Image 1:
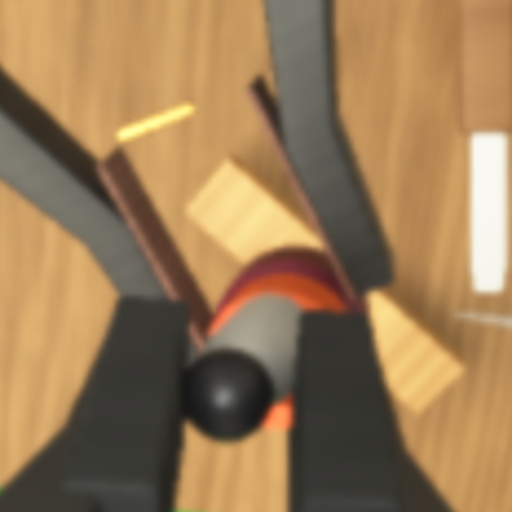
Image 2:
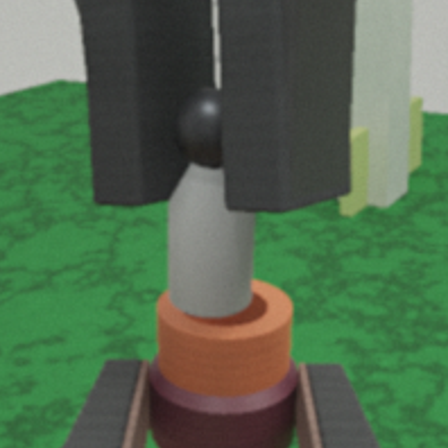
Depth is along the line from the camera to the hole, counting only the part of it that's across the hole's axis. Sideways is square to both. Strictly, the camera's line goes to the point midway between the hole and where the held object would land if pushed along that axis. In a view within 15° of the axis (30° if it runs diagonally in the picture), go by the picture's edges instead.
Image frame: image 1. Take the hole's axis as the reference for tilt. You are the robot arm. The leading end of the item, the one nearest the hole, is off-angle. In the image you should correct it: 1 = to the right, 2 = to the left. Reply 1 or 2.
2
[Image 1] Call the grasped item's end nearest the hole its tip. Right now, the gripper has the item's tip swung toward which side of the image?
Right
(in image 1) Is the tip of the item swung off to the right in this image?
Yes.
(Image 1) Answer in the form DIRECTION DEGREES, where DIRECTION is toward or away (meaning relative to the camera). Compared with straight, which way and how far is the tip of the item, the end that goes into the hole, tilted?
away 2
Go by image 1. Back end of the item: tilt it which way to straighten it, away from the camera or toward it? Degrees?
Away from the camera, 2°
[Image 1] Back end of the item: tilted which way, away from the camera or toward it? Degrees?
Toward the camera, 2°
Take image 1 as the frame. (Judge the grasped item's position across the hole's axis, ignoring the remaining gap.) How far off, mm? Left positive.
2.2 mm
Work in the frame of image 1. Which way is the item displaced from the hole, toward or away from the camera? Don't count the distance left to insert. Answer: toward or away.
toward
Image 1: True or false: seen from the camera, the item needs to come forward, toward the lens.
False
